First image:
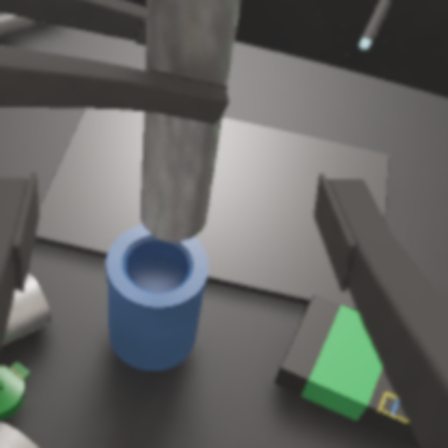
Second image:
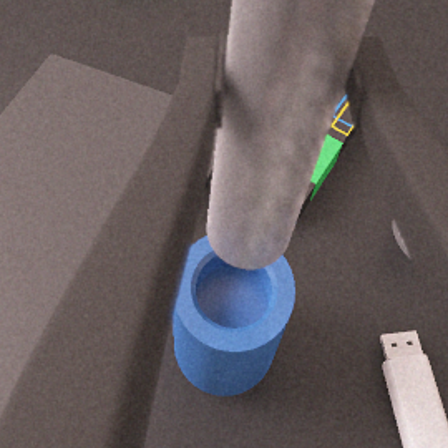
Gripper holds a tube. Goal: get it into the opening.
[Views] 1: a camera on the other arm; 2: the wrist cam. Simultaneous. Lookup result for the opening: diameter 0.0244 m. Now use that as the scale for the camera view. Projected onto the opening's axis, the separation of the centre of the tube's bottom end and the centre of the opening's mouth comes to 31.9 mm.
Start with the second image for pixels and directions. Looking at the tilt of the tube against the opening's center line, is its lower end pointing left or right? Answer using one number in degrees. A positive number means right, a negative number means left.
-1

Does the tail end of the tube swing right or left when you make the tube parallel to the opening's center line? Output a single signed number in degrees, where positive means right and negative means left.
-1

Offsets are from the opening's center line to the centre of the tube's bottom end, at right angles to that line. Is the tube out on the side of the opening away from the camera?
Yes

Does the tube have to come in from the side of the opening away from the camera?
Yes

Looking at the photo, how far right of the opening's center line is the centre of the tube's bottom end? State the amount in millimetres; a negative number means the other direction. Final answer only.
1.1
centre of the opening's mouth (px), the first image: (157,263)
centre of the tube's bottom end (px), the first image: (173,214)
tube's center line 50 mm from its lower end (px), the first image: (183,110)
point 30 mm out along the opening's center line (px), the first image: (161,214)
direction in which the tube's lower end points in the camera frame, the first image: [-0.02, 0.61, 0.79]
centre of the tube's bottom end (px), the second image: (248,228)
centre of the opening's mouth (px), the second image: (234,286)
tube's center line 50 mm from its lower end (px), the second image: (272,123)
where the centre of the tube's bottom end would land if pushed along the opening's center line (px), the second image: (240,274)
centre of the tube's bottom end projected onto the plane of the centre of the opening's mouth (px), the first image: (168,266)
